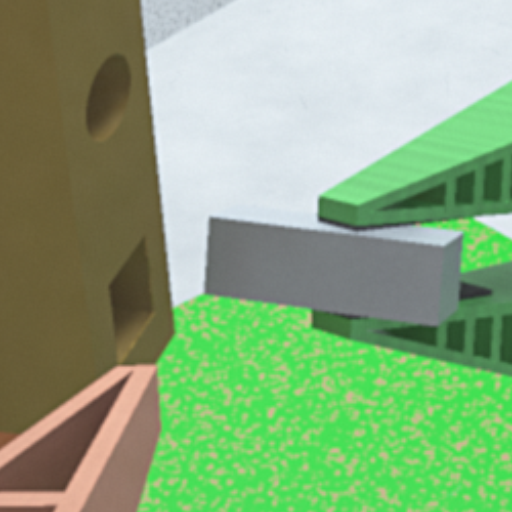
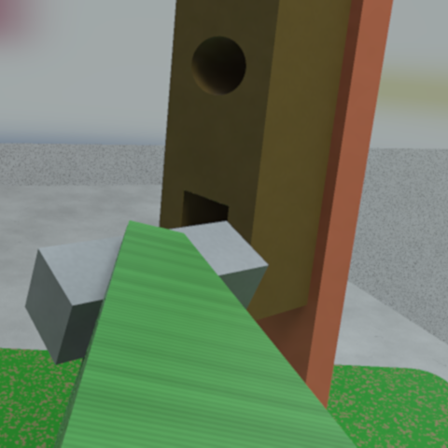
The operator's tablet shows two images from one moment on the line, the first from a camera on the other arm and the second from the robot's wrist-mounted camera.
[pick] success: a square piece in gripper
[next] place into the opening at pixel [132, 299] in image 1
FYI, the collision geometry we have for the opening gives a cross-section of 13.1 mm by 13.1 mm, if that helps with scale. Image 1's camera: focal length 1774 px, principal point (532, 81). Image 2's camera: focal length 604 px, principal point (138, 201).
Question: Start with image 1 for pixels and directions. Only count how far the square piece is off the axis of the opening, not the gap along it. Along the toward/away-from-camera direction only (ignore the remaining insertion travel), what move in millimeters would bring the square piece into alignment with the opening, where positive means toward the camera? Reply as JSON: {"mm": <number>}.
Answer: {"mm": 14.2}

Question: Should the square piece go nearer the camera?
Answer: Yes

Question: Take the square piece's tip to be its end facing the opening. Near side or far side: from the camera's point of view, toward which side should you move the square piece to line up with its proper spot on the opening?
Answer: Near side

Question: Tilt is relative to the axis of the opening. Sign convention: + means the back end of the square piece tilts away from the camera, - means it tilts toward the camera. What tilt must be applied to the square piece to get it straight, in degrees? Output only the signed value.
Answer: +2

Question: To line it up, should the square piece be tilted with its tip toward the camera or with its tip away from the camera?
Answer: Tilt it 2° with its tip toward the camera.

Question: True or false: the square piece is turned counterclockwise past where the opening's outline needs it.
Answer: False

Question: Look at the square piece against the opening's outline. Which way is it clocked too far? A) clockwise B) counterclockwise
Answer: A

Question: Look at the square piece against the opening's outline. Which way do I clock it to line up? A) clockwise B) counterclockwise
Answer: B

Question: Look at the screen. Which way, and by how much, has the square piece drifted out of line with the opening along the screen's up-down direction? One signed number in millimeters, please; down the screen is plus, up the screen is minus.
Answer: -8.6 mm
